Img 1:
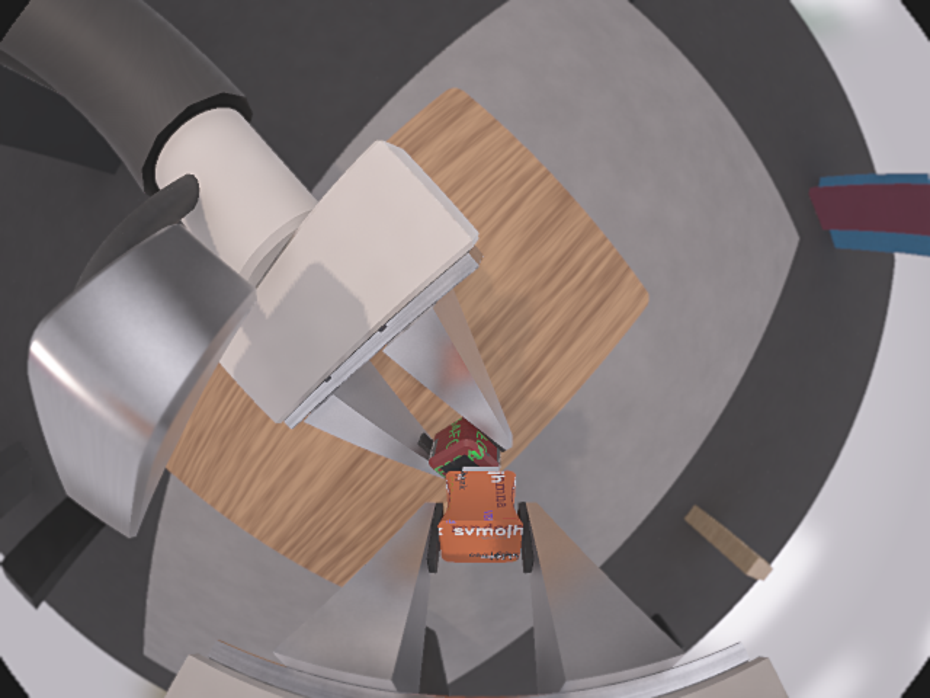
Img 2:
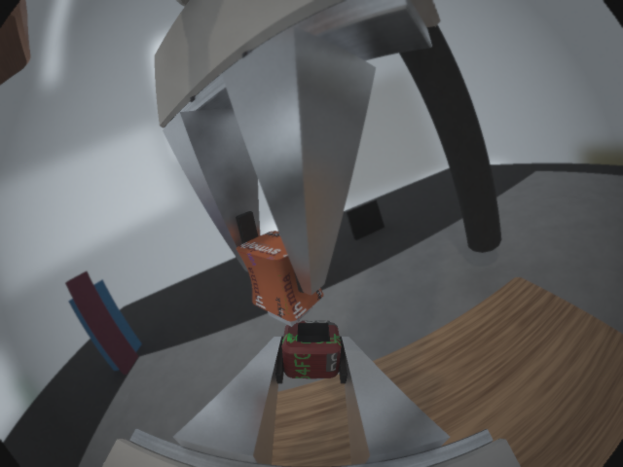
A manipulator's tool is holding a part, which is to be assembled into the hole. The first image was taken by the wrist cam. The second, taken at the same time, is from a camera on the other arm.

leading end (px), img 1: (480, 480)
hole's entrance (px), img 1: (463, 470)
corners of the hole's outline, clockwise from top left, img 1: (439, 468), (465, 453), (487, 473), (461, 485)
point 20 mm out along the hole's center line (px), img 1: (458, 508)
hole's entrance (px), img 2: (313, 332)
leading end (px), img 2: (290, 312)
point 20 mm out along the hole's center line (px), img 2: (313, 293)
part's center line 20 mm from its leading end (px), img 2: (280, 272)
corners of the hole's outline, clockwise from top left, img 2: (298, 323), (328, 323), (330, 342), (296, 342)
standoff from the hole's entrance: 10.1 mm
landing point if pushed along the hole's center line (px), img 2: (291, 331)
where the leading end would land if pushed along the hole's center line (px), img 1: (482, 462)
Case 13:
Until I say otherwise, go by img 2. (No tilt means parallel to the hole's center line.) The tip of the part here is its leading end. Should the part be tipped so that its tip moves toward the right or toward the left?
Its tip should move toward the left.
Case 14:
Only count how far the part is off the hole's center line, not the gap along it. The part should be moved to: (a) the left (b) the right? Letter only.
b
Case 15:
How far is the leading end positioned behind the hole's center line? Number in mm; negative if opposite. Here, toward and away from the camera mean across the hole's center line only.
1.0
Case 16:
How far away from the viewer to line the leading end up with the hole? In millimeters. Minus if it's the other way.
-1.0
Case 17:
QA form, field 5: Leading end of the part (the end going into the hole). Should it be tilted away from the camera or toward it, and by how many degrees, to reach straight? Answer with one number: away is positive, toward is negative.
-6°
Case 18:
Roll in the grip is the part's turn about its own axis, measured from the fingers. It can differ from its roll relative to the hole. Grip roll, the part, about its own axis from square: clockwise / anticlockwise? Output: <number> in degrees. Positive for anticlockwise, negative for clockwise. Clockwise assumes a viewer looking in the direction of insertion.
0
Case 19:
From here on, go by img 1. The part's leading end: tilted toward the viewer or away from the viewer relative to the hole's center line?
away
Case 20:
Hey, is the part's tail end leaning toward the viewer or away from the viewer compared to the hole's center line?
toward
